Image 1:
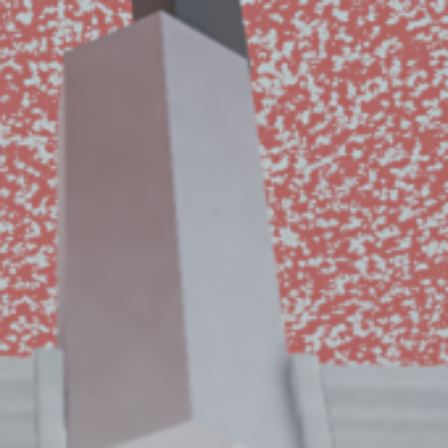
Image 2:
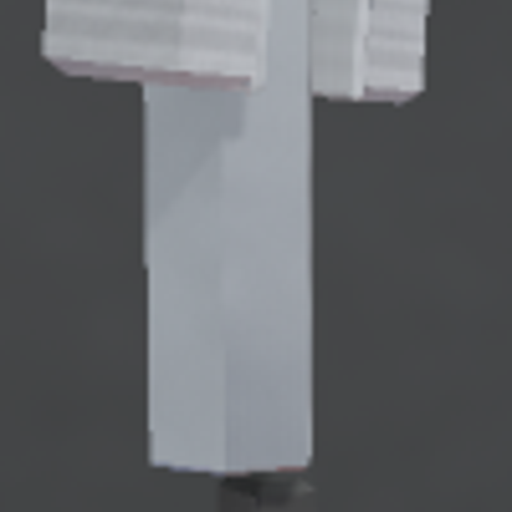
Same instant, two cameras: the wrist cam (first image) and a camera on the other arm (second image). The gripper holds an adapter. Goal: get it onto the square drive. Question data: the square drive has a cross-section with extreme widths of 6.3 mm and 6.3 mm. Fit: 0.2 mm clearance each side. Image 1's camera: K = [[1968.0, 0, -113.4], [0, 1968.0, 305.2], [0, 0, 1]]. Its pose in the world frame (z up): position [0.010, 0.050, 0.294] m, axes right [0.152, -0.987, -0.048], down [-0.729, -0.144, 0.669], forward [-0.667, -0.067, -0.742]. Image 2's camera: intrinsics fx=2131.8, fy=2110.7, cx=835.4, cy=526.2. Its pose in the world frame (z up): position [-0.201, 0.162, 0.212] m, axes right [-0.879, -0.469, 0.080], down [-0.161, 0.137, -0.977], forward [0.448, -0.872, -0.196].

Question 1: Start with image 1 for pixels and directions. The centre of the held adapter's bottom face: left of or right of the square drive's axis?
Left

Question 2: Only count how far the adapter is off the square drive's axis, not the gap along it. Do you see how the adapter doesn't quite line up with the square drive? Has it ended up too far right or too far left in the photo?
It's ended up too far left.

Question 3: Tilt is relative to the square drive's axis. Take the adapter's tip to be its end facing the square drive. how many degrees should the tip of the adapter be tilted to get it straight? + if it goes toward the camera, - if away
+2°

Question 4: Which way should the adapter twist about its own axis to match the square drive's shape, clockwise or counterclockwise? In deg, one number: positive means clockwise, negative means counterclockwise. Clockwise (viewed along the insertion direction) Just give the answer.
-9

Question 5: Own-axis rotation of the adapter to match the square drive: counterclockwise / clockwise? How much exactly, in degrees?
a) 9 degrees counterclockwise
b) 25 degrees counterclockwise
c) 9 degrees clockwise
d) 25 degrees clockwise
a

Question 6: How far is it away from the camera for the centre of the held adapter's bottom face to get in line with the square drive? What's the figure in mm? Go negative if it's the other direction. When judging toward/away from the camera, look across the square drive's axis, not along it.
2

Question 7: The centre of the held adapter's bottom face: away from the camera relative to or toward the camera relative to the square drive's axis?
Toward

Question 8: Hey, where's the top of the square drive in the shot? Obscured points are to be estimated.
(195, 94)

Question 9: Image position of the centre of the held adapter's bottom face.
(150, 97)

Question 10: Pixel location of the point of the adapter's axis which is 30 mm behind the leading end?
(168, 377)

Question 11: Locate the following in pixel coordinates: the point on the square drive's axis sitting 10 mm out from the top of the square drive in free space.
(205, 178)

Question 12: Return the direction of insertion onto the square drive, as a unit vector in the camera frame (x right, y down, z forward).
[0.05, -0.67, 0.74]

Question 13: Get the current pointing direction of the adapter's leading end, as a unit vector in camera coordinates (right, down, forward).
[0.06, -0.65, 0.76]

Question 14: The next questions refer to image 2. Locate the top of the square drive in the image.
(266, 477)

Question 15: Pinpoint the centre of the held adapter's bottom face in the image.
(233, 459)

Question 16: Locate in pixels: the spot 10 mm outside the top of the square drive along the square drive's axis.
(270, 366)

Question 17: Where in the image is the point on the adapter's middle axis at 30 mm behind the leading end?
(231, 112)

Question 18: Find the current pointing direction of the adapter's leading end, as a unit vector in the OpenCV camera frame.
[-0.05, 0.98, 0.20]

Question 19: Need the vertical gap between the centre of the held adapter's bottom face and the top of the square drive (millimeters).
2 mm

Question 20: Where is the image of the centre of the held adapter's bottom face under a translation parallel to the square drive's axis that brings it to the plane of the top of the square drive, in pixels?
(233, 481)

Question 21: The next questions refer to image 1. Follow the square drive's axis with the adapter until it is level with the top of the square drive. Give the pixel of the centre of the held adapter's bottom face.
(148, 81)

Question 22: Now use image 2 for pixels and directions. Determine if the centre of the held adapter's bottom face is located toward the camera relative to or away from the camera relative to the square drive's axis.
Toward

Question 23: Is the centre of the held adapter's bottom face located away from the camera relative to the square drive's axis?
No
